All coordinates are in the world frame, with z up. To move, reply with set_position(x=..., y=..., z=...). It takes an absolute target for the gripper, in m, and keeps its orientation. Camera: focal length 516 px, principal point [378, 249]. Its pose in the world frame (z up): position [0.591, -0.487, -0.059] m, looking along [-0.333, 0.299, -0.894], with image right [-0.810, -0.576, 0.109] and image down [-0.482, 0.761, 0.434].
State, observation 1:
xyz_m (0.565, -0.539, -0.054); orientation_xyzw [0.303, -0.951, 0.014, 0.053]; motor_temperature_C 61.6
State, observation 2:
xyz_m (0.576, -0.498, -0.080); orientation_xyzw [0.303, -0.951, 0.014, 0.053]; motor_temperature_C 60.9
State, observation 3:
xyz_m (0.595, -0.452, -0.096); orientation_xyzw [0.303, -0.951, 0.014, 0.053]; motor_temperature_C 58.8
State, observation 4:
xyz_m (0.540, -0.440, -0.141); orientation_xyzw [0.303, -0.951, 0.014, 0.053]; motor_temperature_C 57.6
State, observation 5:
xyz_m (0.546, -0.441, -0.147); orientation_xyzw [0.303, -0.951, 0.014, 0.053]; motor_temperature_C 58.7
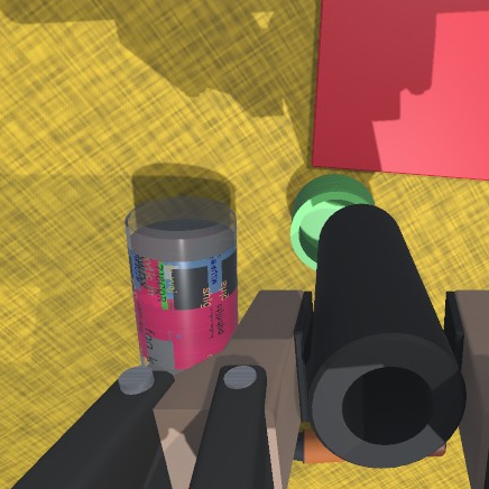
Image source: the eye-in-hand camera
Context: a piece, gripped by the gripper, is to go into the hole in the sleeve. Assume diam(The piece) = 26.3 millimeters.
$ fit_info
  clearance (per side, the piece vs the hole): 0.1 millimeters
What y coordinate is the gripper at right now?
-0.441
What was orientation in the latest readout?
[0.303, -0.951, 0.014, 0.053]
